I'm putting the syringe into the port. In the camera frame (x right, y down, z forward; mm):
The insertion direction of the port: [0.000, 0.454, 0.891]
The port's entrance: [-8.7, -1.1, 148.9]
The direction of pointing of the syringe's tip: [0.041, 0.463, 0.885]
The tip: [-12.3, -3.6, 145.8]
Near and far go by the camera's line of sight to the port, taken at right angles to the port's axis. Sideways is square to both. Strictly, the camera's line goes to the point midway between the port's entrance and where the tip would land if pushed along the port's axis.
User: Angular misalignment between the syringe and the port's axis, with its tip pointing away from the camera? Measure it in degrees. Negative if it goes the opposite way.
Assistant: -1
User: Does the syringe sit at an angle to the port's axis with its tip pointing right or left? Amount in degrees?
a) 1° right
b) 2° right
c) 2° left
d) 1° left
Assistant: b
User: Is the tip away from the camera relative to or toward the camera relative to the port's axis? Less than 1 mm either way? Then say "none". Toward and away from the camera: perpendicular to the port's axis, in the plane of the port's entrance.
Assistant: away
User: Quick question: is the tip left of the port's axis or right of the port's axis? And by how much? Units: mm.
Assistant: left, 3.4 mm
